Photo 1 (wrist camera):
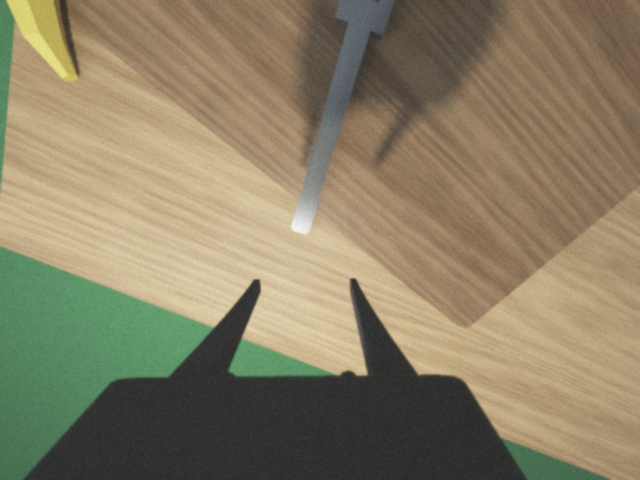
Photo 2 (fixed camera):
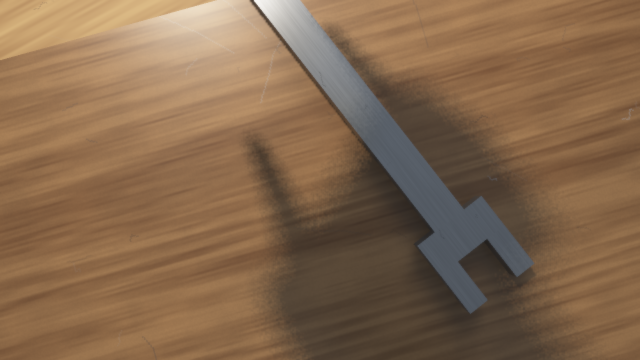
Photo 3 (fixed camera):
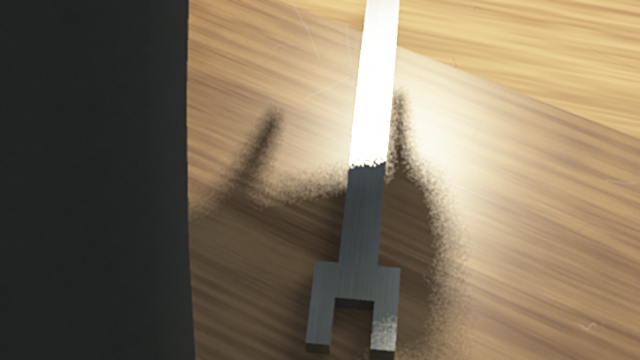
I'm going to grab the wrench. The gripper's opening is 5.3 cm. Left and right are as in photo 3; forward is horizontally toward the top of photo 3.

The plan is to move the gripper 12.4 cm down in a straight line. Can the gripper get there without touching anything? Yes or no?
No
